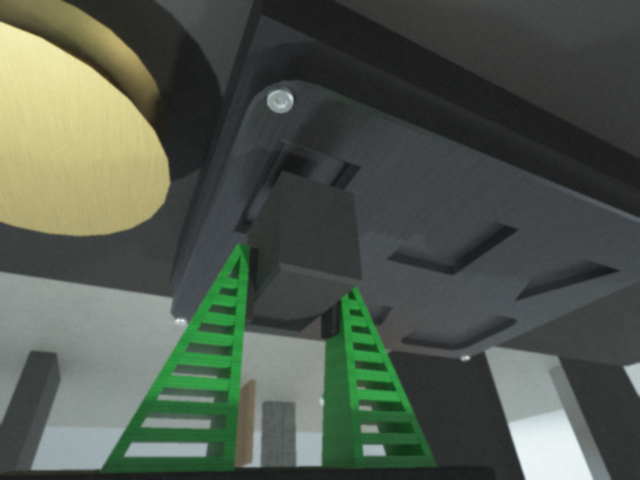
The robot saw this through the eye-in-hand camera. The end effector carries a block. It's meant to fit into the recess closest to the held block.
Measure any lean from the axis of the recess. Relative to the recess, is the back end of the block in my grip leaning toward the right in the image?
No
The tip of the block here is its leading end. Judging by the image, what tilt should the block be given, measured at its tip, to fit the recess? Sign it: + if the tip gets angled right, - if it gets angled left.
-2°
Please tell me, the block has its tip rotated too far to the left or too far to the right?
Too far to the right.
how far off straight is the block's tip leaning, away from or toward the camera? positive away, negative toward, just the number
-2°
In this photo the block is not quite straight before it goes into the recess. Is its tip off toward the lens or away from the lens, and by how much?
Toward the lens, 2°
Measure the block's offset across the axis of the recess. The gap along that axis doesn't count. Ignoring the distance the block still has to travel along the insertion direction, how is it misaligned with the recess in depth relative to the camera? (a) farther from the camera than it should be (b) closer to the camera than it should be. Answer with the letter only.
b
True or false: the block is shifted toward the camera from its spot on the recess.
True
